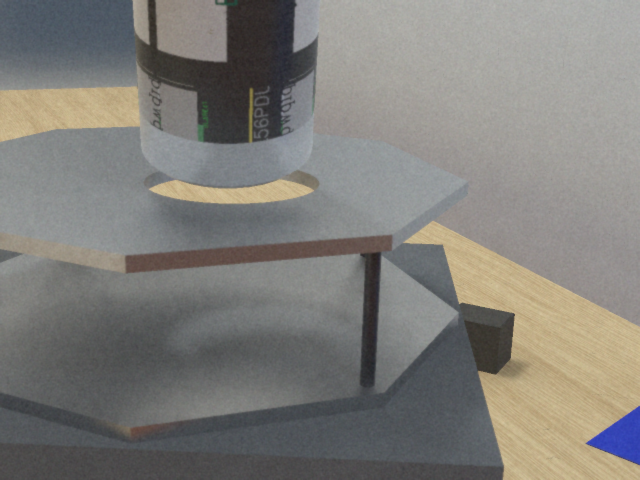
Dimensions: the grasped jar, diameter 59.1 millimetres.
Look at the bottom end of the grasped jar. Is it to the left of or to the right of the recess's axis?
Left

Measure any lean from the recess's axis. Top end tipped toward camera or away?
toward

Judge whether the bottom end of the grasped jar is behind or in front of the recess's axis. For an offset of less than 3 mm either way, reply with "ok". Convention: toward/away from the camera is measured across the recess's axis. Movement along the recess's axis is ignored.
In front

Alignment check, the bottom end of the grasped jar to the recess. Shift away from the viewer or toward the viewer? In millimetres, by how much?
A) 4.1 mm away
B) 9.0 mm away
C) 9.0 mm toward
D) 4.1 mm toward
B

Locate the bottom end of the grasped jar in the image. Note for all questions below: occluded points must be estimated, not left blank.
(227, 148)

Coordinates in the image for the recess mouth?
(232, 181)

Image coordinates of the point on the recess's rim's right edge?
(319, 181)

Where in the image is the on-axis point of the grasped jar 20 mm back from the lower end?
(227, 96)

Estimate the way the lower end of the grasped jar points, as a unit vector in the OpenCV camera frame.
[-0.05, 0.83, 0.55]

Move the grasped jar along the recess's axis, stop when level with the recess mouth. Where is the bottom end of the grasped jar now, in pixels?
(227, 187)

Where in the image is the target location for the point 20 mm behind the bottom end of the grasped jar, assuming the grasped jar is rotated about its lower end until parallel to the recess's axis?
(227, 91)

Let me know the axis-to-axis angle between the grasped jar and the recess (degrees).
17

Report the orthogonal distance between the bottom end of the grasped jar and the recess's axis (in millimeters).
9.1
